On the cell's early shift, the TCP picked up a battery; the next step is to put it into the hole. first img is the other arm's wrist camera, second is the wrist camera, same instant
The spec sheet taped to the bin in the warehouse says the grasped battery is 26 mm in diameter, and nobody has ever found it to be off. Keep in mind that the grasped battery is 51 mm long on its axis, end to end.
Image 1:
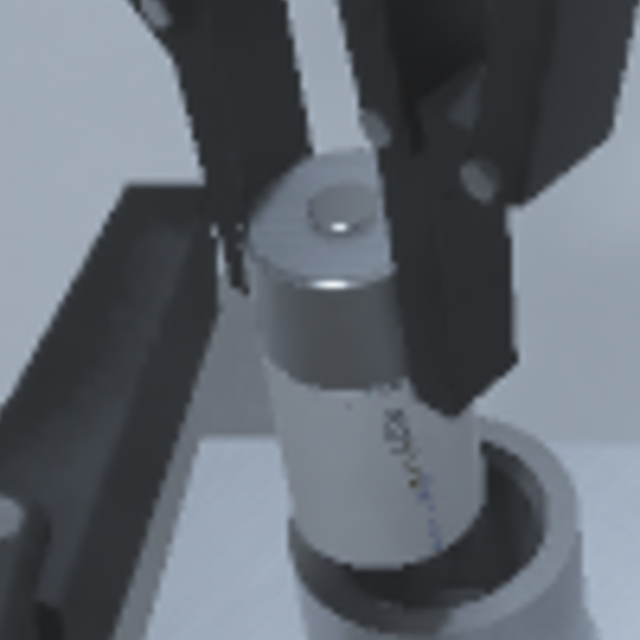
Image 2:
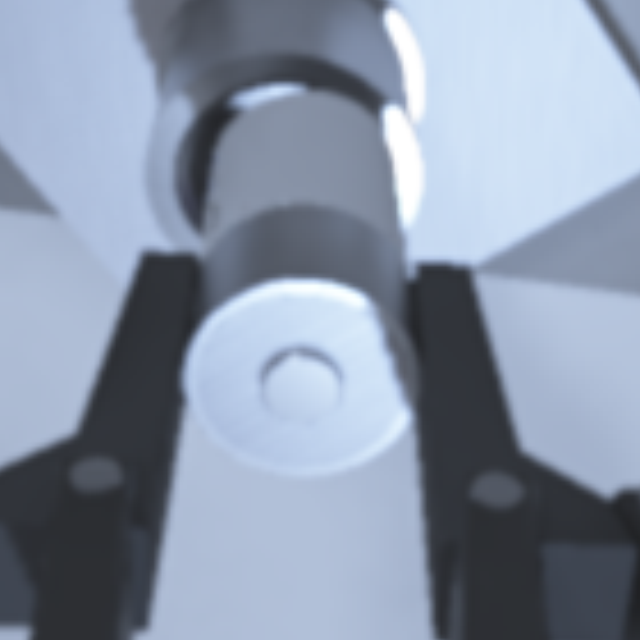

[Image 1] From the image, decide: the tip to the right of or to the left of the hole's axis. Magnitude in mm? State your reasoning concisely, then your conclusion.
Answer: Tip at (388, 495), hole at (434, 519)
Gap along the axis ≈ 6.2 mm
Pushed straight in, it lands at (393, 526)
Its miss has a component of 41.2 px to the left
Scale that way ≈ 7.34 px/mm
Offset = 41.2 / 7.34 = 5.6 mm
So: 5.6 mm left
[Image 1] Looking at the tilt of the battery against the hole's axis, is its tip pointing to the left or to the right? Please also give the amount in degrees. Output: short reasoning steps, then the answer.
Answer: Tip at (388, 495)
50 mm back along its center line: (344, 212)
If it were straight, that would be at (348, 215)
The difference has a component of 3.2 px to the left
At about 8.3 px/mm, that's 3.2 / 8.3 = 0.4 mm
Its back end leans asin(0.4 / 50) = 0° that way
So: 0 degrees
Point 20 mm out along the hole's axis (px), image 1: (421, 417)
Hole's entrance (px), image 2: (281, 179)
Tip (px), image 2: (305, 173)
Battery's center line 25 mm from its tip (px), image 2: (304, 265)
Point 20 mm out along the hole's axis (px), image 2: (275, 249)
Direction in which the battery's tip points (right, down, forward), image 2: [0.00, -0.47, 0.89]
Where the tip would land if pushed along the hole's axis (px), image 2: (306, 154)
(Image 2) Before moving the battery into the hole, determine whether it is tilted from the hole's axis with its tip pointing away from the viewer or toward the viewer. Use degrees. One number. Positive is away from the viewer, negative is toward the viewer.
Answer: 0
